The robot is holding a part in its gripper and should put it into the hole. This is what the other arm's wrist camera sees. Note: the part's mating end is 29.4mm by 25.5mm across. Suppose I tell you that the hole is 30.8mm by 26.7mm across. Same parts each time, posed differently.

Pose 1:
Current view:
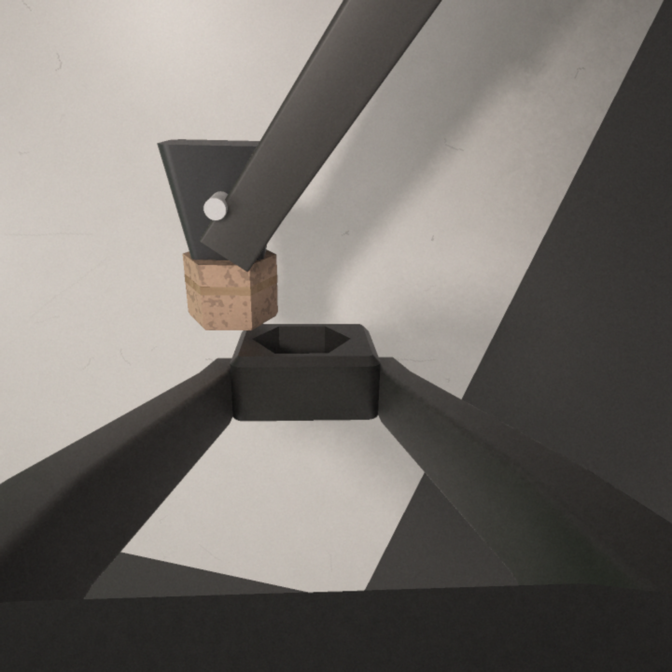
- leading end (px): [233, 316]
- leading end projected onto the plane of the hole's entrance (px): [234, 325]

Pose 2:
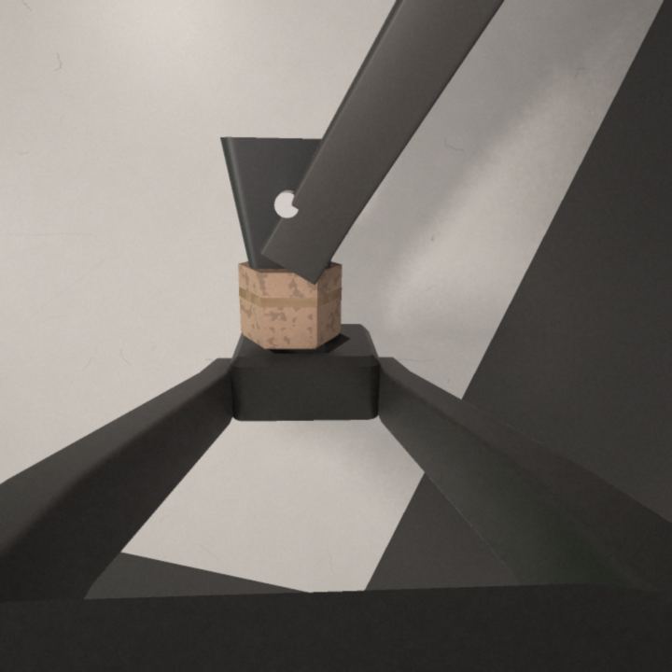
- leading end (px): [291, 334]
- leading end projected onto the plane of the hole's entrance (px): [291, 346]

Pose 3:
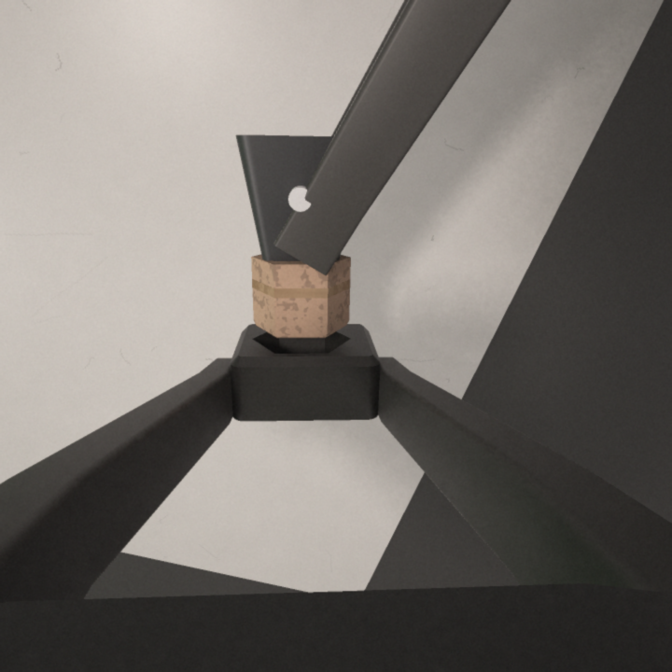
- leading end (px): [301, 325]
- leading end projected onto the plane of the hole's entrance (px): [301, 338]

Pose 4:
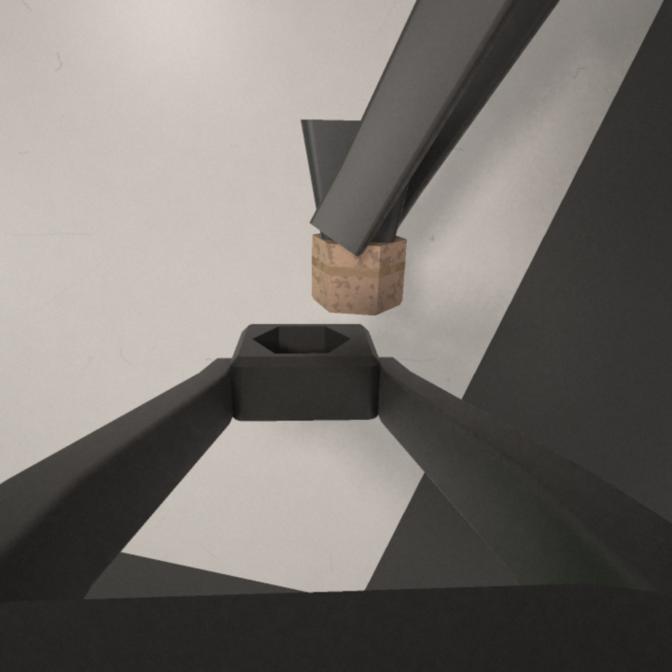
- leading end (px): [356, 302]
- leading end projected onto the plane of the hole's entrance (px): [355, 330]

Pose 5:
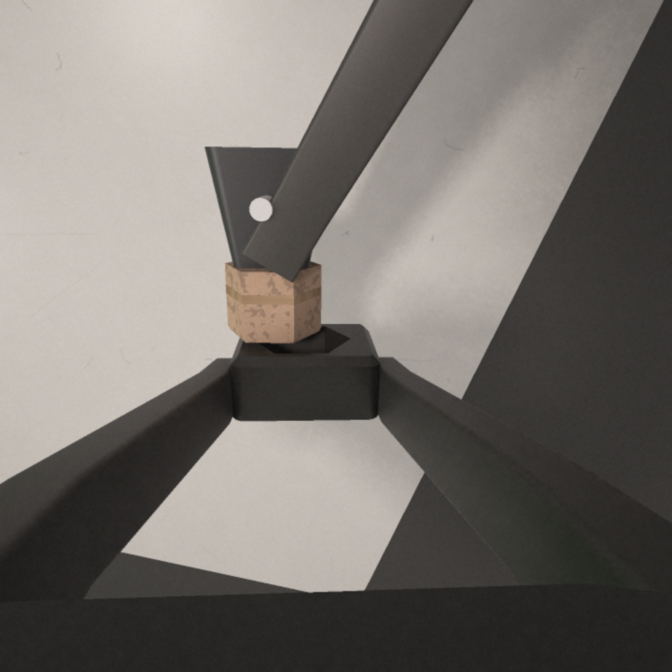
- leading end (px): [274, 330]
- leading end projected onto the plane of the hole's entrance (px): [274, 335]

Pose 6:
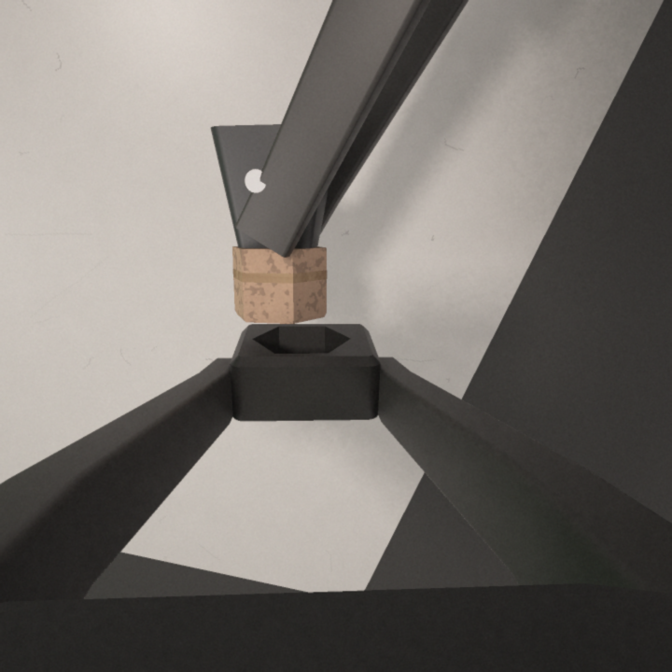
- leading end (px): [280, 315]
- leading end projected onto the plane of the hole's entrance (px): [280, 336]

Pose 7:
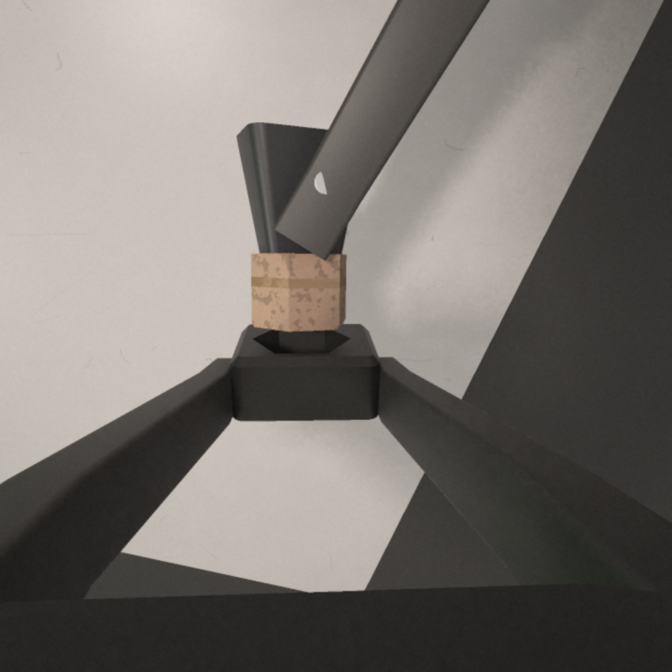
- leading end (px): [300, 325]
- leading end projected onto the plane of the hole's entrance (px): [300, 343]

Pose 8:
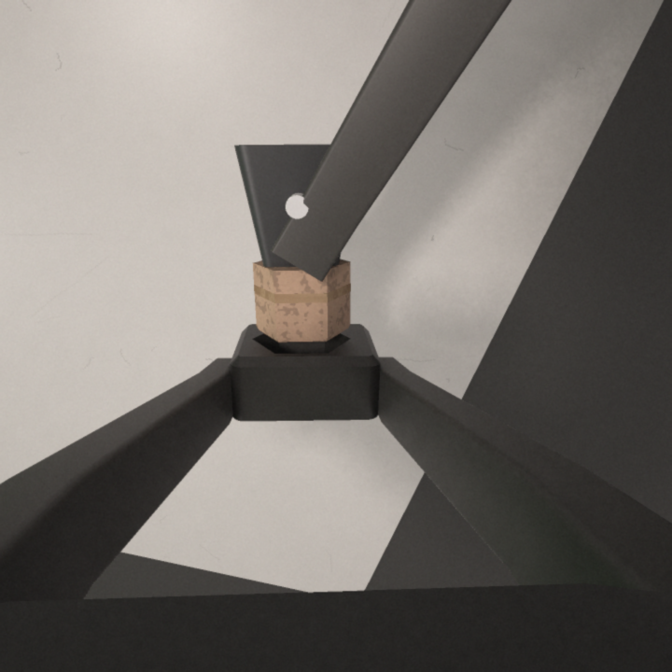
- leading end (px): [303, 329]
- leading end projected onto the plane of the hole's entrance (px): [303, 336]
